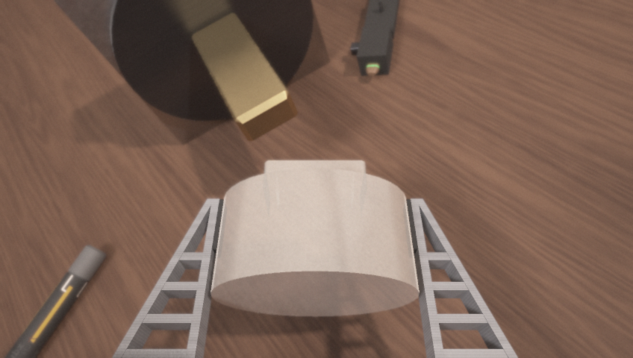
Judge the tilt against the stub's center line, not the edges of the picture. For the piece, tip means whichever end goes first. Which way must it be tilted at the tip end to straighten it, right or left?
left
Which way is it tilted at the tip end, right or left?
right
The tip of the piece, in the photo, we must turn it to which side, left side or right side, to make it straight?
left
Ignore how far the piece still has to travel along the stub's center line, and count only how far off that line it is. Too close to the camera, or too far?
Too close.
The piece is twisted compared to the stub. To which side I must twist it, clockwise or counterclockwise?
Counterclockwise
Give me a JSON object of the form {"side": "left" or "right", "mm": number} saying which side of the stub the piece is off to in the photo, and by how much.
{"side": "right", "mm": 2.5}
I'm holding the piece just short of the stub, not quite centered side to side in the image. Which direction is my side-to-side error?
Rightward.
